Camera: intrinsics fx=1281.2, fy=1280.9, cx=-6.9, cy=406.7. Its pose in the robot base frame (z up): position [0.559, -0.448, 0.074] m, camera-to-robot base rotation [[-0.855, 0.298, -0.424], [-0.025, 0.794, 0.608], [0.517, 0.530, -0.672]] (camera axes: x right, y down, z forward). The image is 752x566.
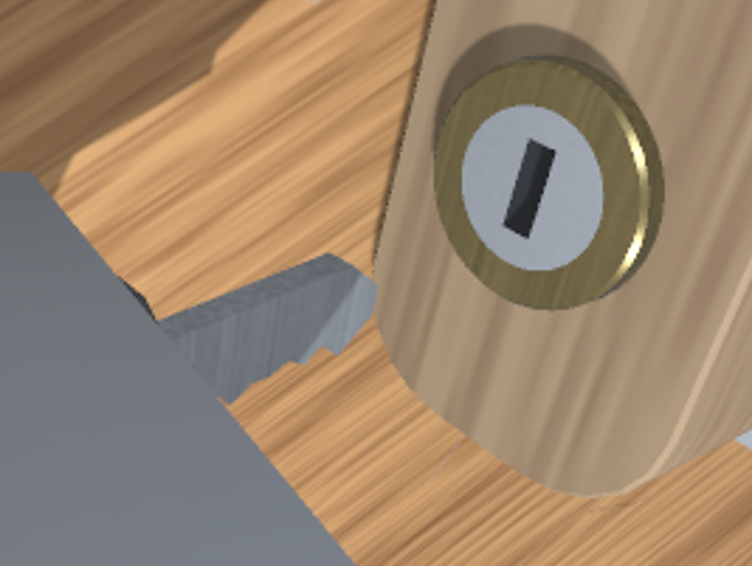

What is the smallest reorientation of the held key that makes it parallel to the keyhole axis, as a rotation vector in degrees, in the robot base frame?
[0, 3, -1]
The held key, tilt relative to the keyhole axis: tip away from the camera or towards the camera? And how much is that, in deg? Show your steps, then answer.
If it were straight, the held key would be seen about 48° from end-on
It's seen about 47° from end-on
Its tail end leans 48 - 47 = 1° towards the camera, so its tip points away from the camera
Answer: Away, 1 deg
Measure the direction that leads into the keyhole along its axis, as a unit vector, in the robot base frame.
[-1.00, 0.00, 0.00]
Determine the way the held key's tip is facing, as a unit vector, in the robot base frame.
[-1.00, -0.02, -0.05]
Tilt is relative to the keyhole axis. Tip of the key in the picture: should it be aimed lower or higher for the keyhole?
lower
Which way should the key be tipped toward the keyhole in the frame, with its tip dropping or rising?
dropping
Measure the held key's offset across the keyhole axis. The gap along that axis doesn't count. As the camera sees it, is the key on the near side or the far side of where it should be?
the near side
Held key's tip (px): x=363, y=293
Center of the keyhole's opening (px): x=528, y=189
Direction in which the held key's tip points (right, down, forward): [0.83, -0.34, 0.45]
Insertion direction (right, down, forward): [0.86, -0.30, 0.42]
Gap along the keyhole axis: 22.7 mm
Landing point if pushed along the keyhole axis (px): x=574, y=218
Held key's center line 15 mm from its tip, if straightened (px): x=197, y=352
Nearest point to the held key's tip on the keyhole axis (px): x=319, y=259
